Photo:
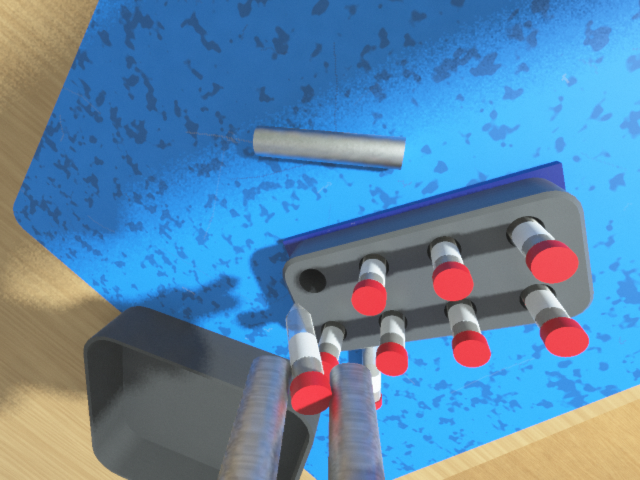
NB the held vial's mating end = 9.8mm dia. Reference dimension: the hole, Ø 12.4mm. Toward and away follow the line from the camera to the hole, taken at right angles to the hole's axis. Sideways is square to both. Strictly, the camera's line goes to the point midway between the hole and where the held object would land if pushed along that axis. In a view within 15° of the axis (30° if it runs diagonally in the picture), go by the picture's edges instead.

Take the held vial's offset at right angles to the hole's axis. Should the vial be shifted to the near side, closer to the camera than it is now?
Yes
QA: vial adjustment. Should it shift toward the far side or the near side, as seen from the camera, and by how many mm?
Near side, 3.5 mm
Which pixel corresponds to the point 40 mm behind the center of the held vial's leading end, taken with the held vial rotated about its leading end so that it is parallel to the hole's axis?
(260, 380)
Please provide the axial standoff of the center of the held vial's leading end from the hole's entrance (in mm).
16.3 mm
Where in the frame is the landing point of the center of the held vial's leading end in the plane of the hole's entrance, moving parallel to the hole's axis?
(306, 285)
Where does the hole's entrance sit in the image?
(312, 281)
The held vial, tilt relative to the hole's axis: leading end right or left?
Left
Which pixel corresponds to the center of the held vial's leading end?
(296, 305)
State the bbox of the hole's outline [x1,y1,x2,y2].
[299, 268, 326, 293]
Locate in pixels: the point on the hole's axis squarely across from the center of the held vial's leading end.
(303, 301)
